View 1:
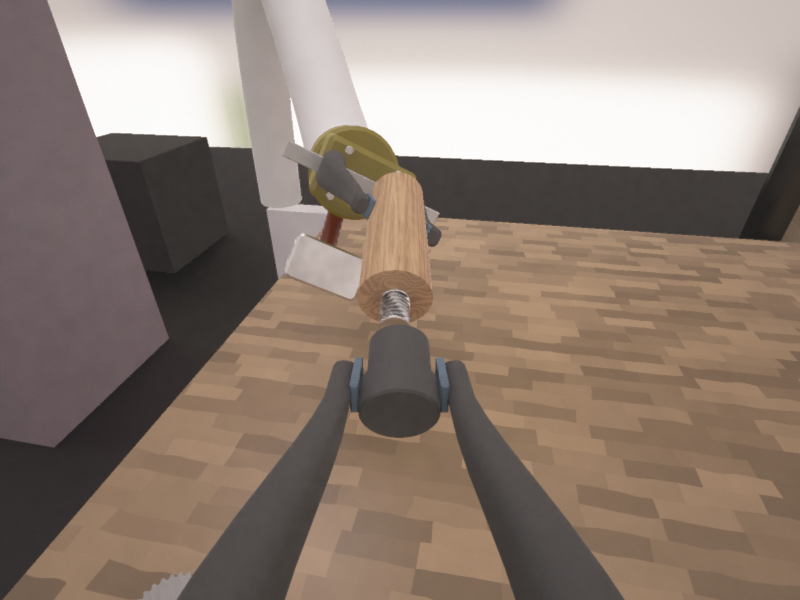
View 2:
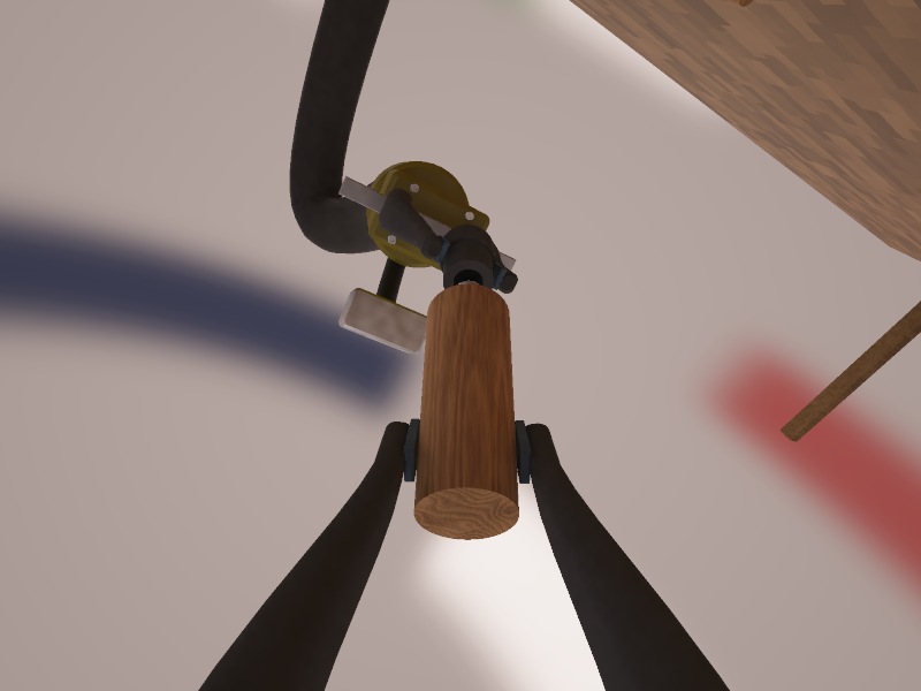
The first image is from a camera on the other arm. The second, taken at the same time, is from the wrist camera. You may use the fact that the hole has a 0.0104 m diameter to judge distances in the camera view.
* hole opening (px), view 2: (468, 282)
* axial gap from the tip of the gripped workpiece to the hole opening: 10.2 mm
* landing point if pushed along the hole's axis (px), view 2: (467, 275)
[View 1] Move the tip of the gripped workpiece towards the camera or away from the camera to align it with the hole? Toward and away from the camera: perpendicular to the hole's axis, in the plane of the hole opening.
towards
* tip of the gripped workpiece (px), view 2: (468, 292)
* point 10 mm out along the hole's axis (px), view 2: (469, 298)
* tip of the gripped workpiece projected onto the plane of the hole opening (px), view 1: (394, 351)
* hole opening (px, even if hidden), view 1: (399, 346)
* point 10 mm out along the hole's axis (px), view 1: (399, 322)
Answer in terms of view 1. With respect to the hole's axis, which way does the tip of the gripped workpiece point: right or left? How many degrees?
left, 0.5°
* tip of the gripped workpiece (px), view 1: (394, 327)
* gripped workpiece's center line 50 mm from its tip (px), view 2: (467, 413)
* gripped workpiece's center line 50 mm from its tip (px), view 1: (396, 232)
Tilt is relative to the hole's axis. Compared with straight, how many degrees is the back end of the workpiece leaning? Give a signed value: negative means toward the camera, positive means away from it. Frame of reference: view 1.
-4.4°
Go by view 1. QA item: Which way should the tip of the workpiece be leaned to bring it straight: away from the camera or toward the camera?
The tip should be leaned 4.4° toward the camera.
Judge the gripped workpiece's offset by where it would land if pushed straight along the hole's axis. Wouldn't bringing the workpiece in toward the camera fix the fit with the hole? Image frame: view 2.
No
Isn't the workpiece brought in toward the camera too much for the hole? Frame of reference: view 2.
Yes
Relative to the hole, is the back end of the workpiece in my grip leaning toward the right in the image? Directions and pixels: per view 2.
No
